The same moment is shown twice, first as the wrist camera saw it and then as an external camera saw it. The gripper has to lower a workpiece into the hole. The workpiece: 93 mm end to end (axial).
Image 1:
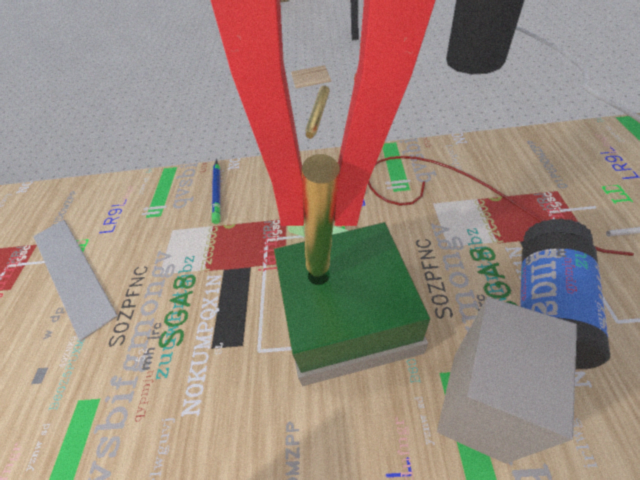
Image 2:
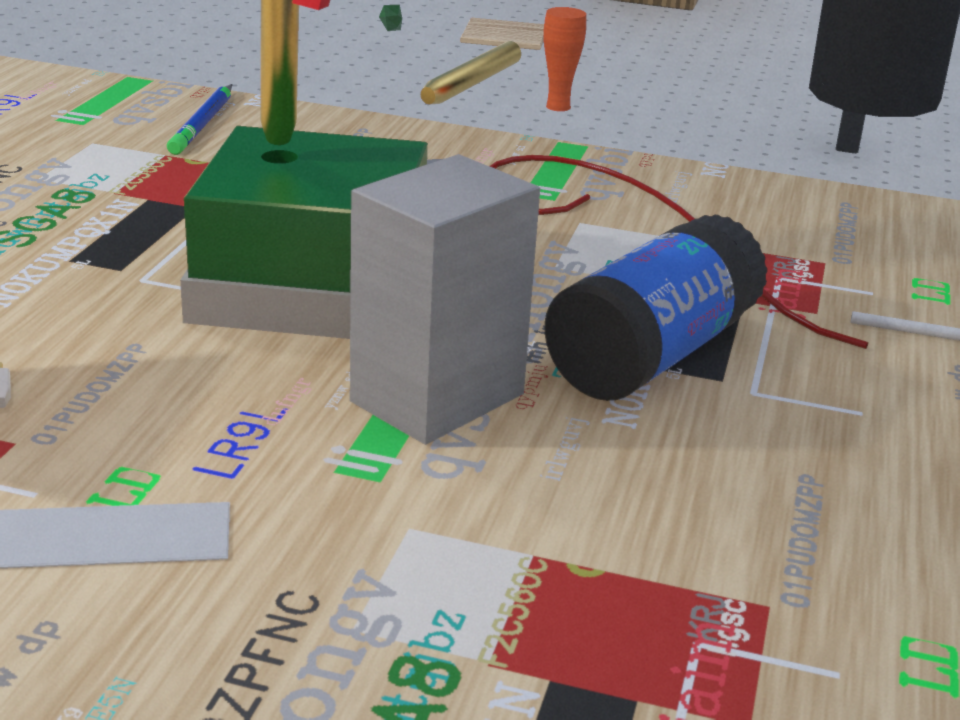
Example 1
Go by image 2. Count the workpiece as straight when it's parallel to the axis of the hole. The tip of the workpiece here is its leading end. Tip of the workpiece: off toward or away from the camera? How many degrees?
Away, 13°
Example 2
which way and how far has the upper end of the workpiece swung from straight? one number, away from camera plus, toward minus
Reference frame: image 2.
-13°
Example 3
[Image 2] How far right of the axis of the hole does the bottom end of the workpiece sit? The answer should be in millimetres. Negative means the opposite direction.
0
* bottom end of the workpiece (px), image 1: (317, 269)
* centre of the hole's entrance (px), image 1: (318, 275)
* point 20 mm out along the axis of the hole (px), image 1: (315, 256)
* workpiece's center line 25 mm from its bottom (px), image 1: (318, 251)
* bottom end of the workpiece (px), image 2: (278, 138)
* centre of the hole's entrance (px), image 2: (279, 156)
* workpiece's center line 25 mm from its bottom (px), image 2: (279, 80)
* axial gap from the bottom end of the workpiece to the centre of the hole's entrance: 8 mm
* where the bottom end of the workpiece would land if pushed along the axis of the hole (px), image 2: (278, 157)
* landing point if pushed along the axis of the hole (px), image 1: (318, 276)
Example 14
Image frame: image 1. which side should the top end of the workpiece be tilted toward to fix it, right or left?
left
